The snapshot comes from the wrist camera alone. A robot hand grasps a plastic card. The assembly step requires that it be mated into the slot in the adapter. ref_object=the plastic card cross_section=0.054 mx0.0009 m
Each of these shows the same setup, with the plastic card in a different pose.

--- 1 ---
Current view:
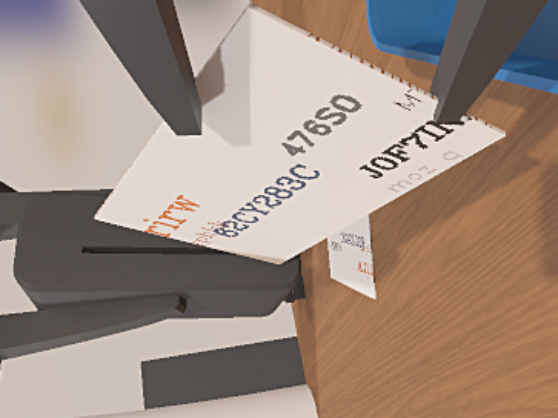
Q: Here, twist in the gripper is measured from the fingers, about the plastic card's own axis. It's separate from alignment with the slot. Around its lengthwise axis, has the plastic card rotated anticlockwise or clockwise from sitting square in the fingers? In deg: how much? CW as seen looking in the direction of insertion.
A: 7.1° clockwise
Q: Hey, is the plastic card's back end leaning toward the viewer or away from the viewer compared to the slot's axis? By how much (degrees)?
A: 1.7° away
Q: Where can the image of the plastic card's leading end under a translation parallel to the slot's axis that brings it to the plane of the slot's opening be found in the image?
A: (193, 253)
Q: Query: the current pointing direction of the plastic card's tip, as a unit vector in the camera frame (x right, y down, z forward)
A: [-0.57, 0.33, 0.75]

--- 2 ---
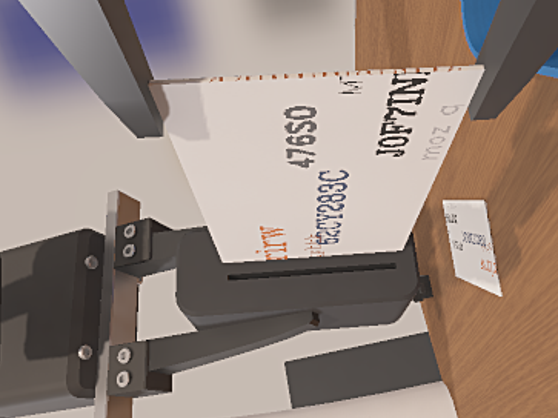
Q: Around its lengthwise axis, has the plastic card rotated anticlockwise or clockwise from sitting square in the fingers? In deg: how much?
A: 0.0°
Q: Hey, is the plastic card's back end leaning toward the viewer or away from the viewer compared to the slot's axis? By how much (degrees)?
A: 0.0°
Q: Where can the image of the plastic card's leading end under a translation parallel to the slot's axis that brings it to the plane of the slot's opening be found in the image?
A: (312, 271)
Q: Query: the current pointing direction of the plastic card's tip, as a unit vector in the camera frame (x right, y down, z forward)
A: [-0.04, 0.37, 0.93]

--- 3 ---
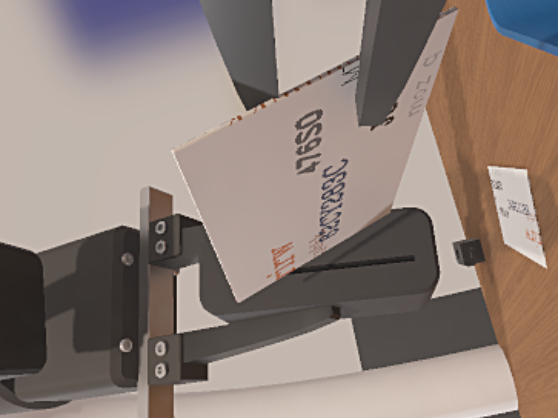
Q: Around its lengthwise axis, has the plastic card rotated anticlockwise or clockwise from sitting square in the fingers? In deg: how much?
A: 28.0° anticlockwise
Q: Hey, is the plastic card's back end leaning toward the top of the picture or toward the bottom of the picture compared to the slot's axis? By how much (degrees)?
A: 4.8° up
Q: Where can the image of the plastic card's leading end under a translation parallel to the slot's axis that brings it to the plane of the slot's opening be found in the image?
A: (321, 267)
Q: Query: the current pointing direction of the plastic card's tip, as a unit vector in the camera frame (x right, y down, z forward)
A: [-0.04, 0.37, 0.93]

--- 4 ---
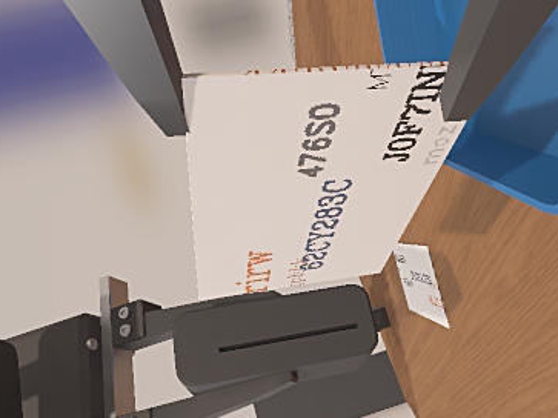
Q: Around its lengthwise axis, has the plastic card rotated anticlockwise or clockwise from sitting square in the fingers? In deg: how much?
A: 8.2° anticlockwise
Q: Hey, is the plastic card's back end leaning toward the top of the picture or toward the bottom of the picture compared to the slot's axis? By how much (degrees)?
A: 5.2° up
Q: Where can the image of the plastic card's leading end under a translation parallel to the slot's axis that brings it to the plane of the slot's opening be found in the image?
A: (289, 337)
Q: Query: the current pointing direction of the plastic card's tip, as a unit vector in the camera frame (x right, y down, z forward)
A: [-0.17, 0.49, 0.86]

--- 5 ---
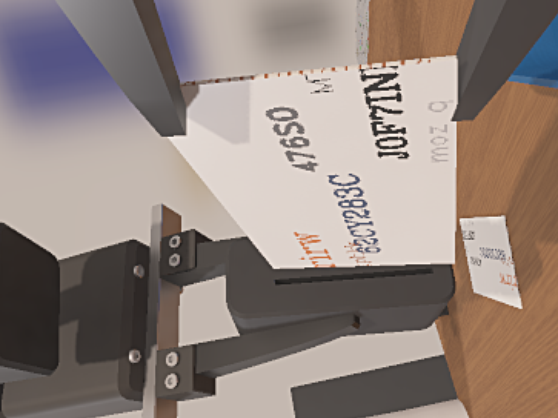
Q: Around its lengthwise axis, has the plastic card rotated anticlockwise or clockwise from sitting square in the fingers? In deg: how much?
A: 7.7° clockwise
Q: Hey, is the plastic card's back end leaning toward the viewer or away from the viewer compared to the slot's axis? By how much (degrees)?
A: 3.2° toward
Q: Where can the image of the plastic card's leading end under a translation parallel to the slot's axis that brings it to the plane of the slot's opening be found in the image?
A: (354, 294)
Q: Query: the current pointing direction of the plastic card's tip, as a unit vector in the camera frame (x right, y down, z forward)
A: [0.19, 0.41, 0.89]

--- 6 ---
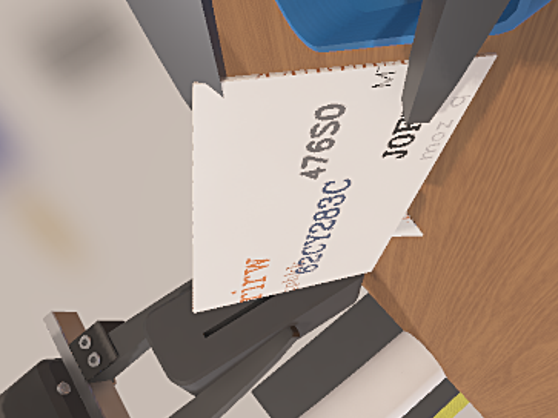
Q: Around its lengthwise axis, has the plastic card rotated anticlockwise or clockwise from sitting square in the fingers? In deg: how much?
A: 14.1° anticlockwise
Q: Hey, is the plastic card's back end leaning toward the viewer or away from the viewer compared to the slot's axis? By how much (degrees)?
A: 6.3° away
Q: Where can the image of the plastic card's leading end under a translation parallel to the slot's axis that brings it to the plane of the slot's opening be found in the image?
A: (290, 318)
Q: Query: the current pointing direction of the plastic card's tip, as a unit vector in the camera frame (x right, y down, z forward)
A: [-0.21, 0.51, 0.84]

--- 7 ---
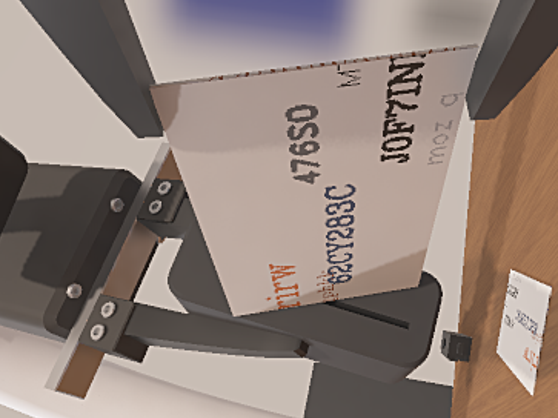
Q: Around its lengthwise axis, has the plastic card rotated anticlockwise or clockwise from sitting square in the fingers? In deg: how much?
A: 4.4° anticlockwise
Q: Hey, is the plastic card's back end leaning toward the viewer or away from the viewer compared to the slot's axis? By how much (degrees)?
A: 10.6° away
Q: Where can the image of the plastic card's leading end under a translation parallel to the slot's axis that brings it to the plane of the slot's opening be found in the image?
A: (326, 300)
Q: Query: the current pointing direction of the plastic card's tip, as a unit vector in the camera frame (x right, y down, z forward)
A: [0.01, 0.54, 0.84]

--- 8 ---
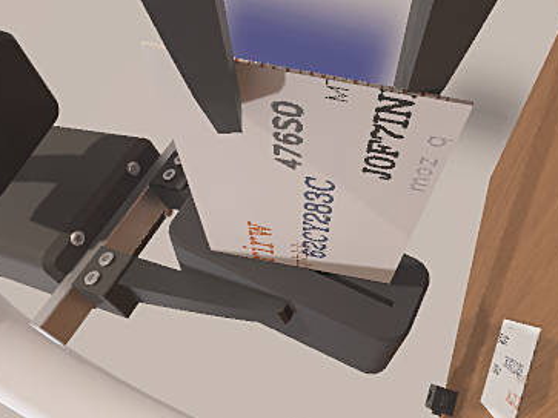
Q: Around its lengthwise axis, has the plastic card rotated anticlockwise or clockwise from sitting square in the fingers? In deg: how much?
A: 15.1° clockwise
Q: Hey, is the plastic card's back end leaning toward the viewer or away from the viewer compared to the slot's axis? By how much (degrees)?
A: 4.1° toward
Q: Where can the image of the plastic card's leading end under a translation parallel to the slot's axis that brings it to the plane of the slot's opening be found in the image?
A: (300, 266)
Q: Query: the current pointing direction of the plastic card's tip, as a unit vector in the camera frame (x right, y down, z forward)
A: [-0.07, 0.41, 0.91]
